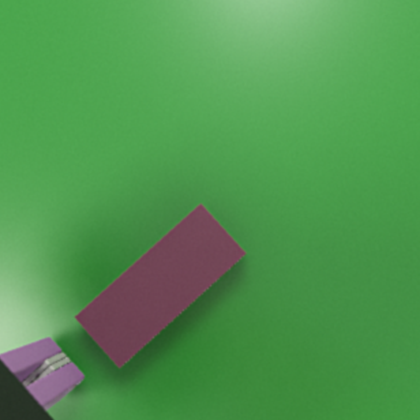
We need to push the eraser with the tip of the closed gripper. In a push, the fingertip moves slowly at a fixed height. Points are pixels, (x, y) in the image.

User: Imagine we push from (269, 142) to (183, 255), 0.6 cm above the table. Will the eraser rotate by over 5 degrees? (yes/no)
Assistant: no
